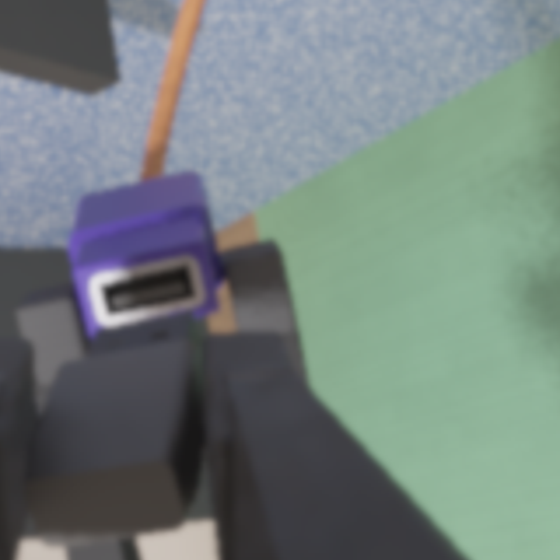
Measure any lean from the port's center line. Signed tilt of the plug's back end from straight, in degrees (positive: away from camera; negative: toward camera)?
+8°
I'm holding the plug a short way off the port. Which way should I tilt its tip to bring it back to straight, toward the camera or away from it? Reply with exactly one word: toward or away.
away
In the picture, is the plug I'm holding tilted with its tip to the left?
No
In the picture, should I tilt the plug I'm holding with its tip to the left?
Yes
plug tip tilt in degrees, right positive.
7
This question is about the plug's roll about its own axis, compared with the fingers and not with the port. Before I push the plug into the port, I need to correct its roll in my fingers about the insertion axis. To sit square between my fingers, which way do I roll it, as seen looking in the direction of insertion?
Clockwise
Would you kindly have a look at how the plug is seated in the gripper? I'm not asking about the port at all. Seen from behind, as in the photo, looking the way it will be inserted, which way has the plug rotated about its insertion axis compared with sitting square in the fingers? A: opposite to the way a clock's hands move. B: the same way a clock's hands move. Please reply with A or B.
A
